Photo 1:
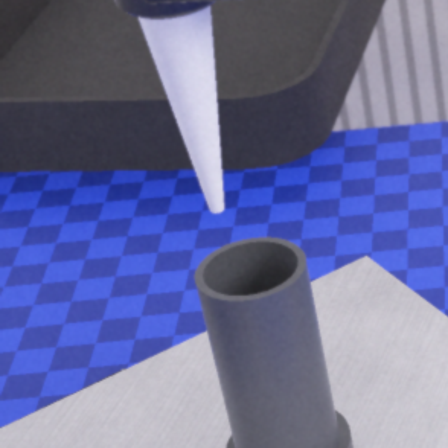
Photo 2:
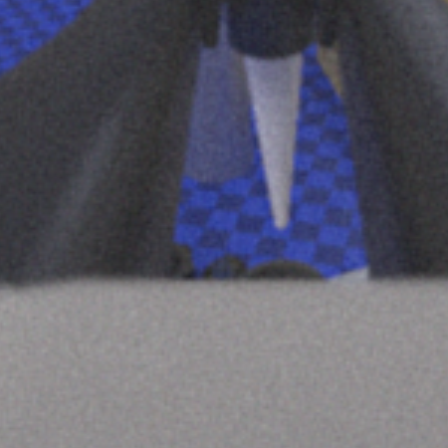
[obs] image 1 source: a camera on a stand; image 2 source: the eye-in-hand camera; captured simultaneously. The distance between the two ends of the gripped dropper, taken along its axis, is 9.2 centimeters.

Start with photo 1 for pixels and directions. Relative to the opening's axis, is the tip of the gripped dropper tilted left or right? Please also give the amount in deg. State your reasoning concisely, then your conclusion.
Tip at (217, 209)
30 mm back along its center line: (181, 42)
If it were straight, that would be at (179, 40)
The difference has a component of 1.6 px right
At about 6.93 px/mm, that's 1.6 / 6.93 = 0.2 mm
Its top leans asin(0.2 / 30) = 0° that way
Answer: 0 degrees
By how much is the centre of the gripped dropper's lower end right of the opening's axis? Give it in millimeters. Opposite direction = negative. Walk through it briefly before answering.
Tip at (217, 209), opening at (250, 268)
Gap along the axis ≈ 12.3 mm
Pushed straight in, it lands at (231, 272)
Its miss has a component of 19.8 px left
Scale that way ≈ 6.25 px/mm
Offset = 19.8 / 6.25 = 3.2 mm
Answer: -3.2
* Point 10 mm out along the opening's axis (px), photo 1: (239, 217)
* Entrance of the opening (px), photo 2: (282, 293)
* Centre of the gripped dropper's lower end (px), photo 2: (281, 224)
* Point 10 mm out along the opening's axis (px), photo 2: (281, 246)
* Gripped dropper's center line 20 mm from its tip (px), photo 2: (276, 128)
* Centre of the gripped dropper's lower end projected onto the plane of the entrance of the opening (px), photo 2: (282, 280)
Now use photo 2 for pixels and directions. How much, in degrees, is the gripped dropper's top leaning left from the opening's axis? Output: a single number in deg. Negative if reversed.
1
